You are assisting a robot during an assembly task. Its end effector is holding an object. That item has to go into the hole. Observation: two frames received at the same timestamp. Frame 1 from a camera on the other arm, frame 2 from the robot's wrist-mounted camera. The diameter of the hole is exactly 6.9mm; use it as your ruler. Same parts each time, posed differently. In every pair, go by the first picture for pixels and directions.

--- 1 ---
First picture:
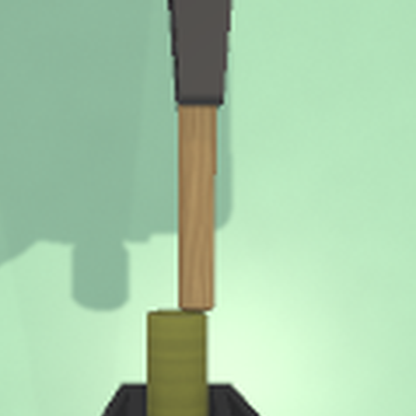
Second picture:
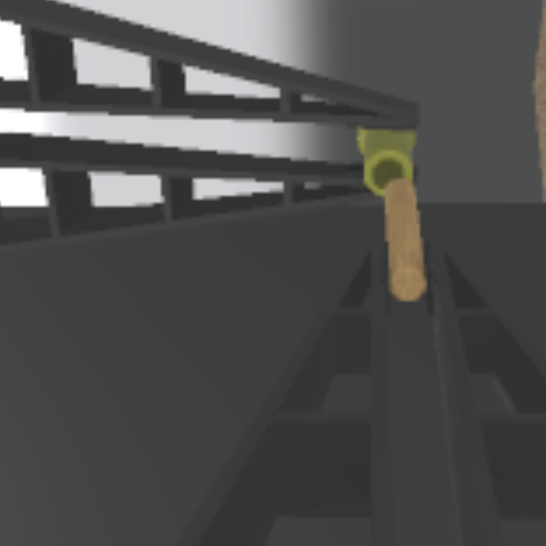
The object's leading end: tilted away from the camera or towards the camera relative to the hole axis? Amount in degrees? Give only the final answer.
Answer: 0 degrees

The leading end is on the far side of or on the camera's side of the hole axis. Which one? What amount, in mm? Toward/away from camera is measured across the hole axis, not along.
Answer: 2.6 mm to the far side
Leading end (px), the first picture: (196, 309)
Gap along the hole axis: 0.1 mm

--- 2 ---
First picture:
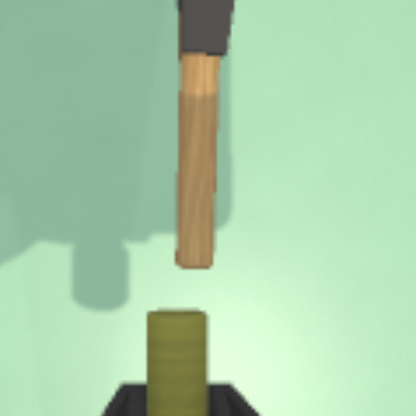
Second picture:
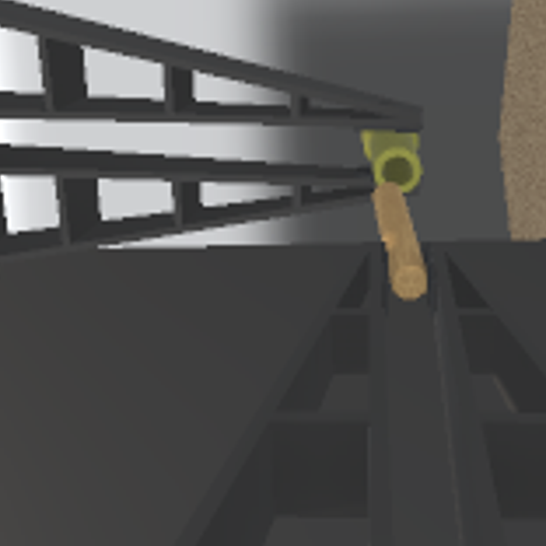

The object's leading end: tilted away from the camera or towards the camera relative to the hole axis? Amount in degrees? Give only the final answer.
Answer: 2 degrees towards

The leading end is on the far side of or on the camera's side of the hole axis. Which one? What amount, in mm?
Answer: 2.5 mm to the camera's side
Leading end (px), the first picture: (194, 268)
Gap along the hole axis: 7.8 mm

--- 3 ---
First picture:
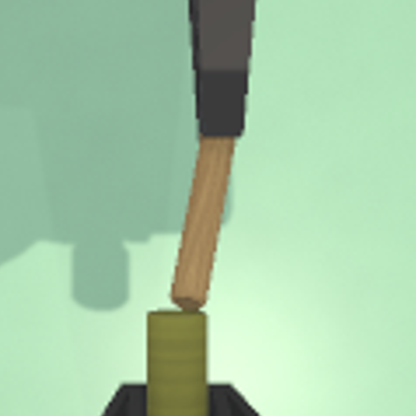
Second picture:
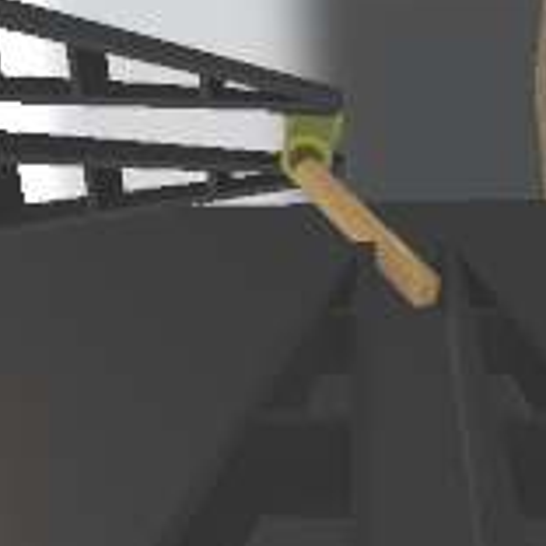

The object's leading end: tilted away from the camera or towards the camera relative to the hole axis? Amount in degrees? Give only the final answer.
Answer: 32 degrees towards
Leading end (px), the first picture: (187, 303)
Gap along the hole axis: 1.6 mm

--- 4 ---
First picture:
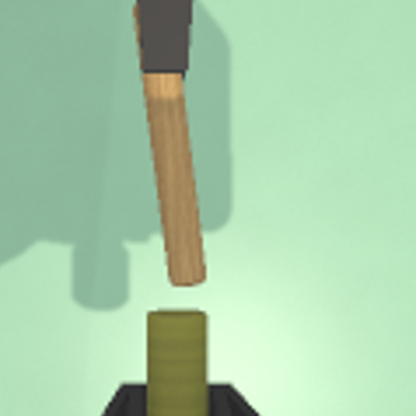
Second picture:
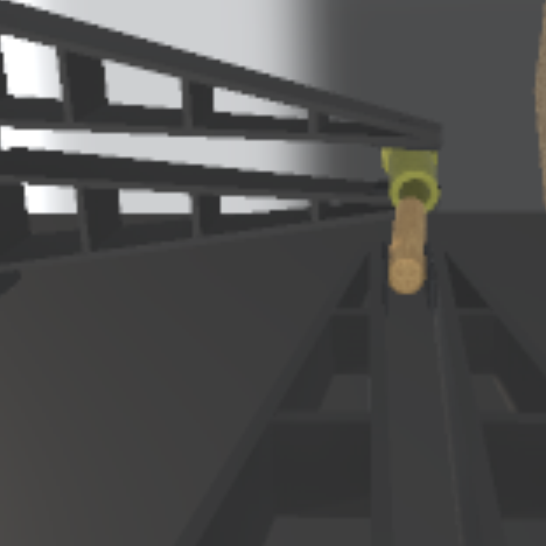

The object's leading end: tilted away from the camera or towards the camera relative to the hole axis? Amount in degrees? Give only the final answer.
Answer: 4 degrees away

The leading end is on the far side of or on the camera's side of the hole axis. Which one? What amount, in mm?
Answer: 0.9 mm to the camera's side
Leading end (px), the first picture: (188, 284)
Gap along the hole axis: 5.0 mm

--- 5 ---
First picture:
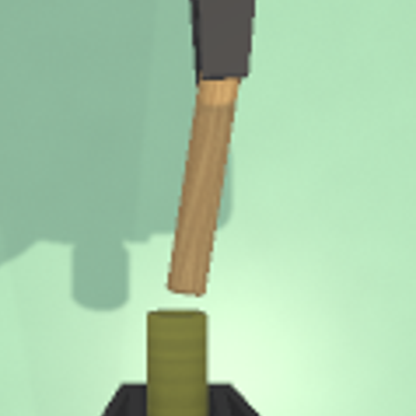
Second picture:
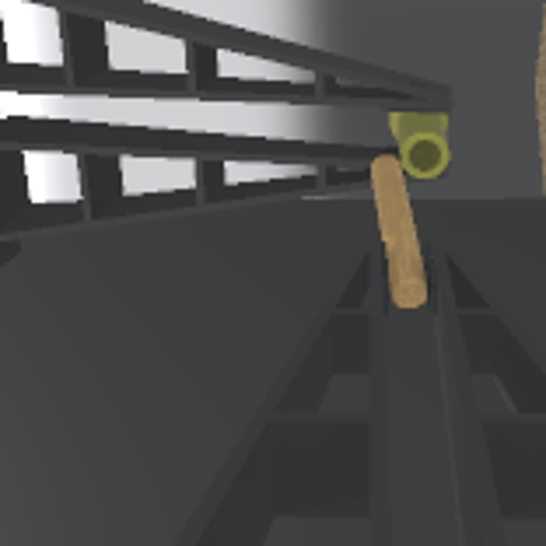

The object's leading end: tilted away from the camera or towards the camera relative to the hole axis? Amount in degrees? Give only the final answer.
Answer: 5 degrees towards

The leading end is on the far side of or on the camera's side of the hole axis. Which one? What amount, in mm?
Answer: 8.5 mm to the camera's side
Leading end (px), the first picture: (185, 294)
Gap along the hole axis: 4.0 mm

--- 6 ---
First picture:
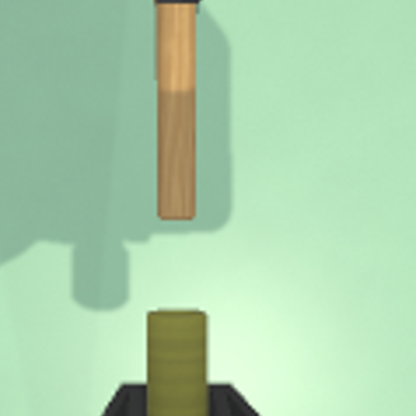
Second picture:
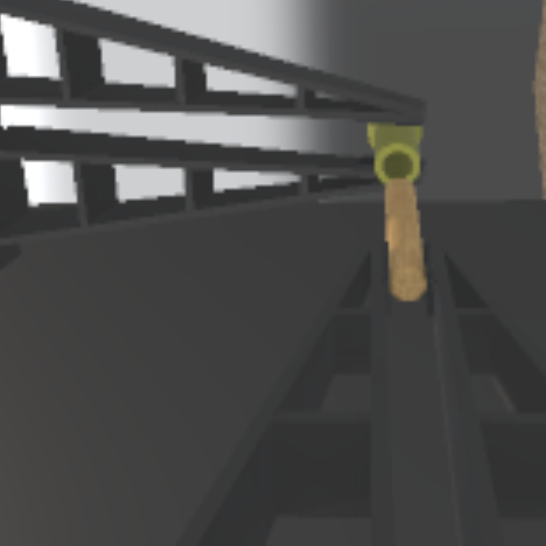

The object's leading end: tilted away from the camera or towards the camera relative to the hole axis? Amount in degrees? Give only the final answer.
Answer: 0 degrees

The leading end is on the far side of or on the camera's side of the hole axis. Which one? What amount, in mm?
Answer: 0.0 mm
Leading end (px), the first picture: (176, 220)
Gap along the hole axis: 15.7 mm
